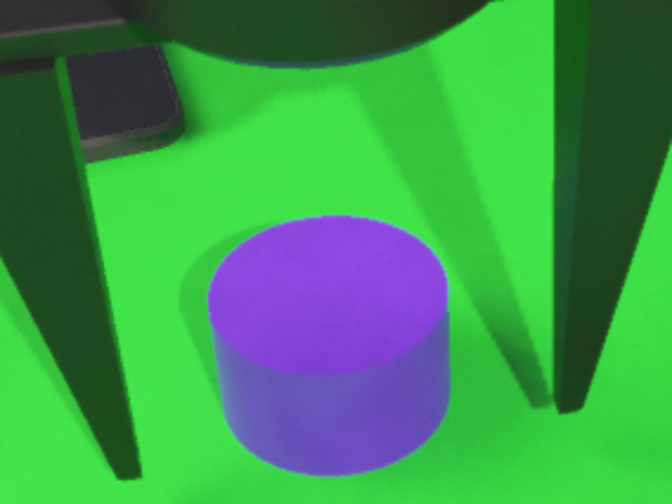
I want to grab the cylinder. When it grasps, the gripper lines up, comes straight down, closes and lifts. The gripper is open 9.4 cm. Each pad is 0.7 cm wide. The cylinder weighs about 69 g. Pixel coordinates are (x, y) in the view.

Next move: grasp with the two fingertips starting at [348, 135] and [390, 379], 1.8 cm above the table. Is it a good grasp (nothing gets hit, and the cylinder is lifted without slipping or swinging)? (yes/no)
no
